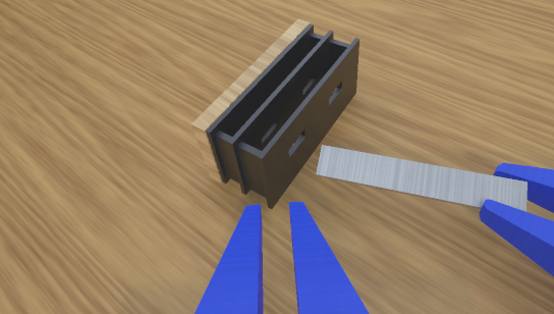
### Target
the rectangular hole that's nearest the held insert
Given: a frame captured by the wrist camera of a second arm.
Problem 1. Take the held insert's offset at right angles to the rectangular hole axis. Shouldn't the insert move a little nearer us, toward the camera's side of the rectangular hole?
No
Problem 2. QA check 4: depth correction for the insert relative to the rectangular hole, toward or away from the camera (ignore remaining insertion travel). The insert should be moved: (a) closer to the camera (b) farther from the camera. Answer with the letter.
b
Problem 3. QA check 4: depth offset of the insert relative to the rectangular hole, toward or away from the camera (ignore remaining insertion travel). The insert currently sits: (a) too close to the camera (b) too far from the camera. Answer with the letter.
a
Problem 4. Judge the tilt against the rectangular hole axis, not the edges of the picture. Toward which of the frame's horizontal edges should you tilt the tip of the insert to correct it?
Toward the top edge
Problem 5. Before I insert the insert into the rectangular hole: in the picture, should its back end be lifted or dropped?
Dropped
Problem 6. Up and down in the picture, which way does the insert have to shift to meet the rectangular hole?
Up
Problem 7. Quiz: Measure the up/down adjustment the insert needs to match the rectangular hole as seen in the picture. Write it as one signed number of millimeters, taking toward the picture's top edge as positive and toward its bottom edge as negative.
+3 mm
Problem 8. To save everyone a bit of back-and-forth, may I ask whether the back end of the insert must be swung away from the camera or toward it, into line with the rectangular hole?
Toward
